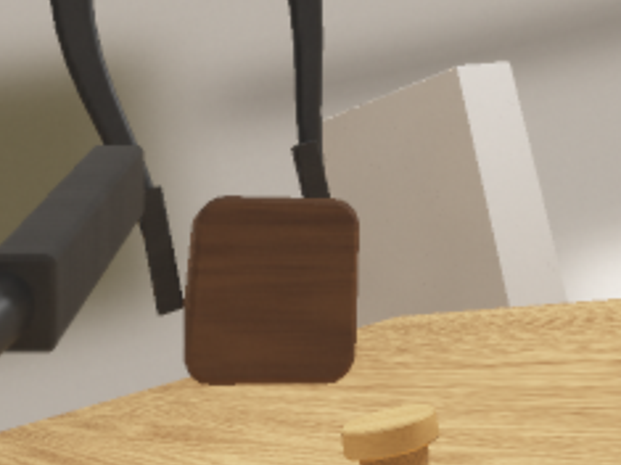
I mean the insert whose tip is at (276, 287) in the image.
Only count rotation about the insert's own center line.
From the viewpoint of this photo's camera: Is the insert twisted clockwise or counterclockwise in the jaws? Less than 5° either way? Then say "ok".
Clockwise
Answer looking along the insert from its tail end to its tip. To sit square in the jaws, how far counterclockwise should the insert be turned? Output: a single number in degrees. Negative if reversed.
-17.8
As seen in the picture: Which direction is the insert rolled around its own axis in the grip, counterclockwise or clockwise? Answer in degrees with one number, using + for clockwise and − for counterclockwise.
17.8
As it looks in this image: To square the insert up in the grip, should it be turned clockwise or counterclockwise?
Counterclockwise
